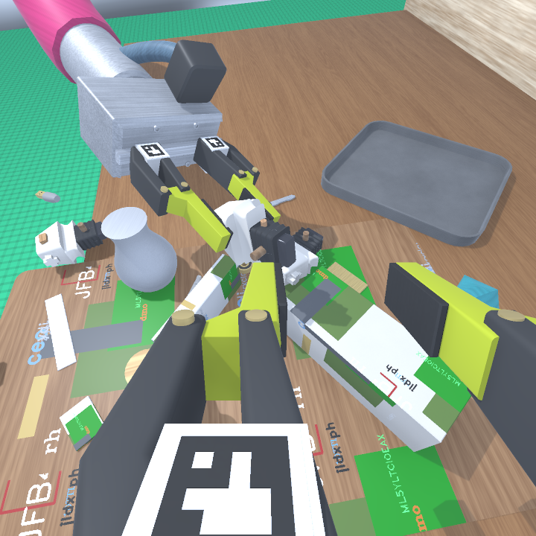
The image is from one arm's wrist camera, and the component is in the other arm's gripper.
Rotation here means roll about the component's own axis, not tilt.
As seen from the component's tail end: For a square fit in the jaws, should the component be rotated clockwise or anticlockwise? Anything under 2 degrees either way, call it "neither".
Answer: anticlockwise

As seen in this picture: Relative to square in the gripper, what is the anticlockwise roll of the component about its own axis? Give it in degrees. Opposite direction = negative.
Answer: 14

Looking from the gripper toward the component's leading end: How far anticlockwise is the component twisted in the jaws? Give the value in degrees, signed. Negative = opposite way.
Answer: -14
